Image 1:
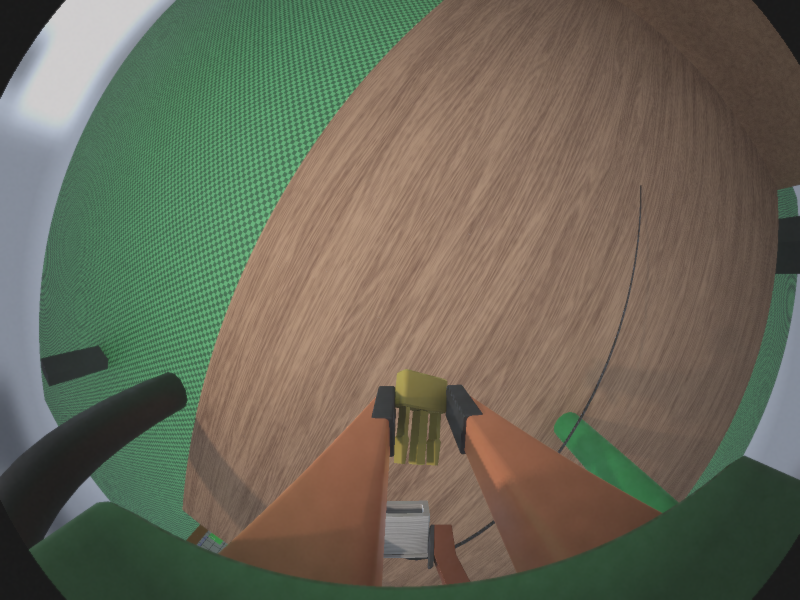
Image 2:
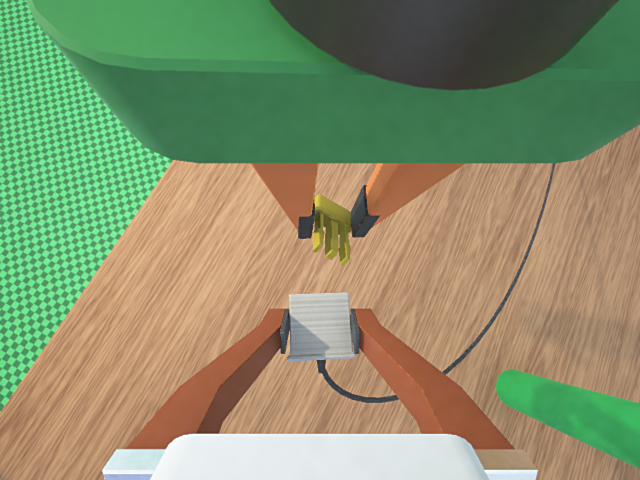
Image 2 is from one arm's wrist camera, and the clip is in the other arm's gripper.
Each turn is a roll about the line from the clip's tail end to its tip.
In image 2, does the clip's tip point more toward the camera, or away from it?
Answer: toward

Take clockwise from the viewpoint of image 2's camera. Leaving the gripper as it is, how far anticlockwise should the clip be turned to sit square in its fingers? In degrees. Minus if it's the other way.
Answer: 31.7

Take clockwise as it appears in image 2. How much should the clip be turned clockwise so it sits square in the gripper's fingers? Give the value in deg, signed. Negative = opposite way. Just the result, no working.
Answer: -31.7

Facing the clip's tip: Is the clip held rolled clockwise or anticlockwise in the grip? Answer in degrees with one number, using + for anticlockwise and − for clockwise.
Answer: -31.7
